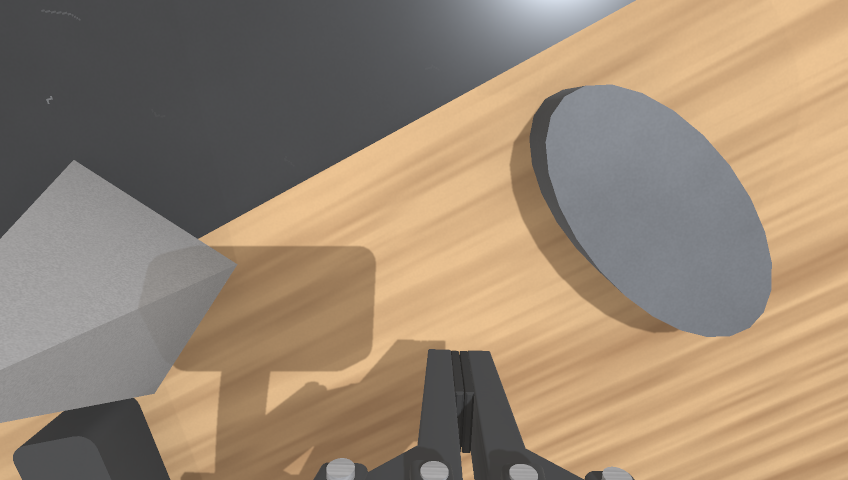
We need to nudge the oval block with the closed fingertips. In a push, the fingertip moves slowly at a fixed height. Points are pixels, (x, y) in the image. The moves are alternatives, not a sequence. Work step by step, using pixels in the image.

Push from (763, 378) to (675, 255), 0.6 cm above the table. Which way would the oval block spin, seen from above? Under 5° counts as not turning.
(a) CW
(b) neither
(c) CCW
Center of mass: (645, 211)
Looking along the push, its line passes 0.1 cm right of the center of mass.
That leaves almost no lever to turn it.
Answer: b

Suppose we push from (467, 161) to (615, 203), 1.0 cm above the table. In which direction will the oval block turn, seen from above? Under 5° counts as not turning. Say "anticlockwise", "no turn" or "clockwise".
Center of mass: (645, 211)
The line of the push goes through the center of mass.
The fingertip meets that side 37° from head-on, so it slides along it, and the force ends up left of the center of mass.
That turns it clockwise.
Answer: clockwise
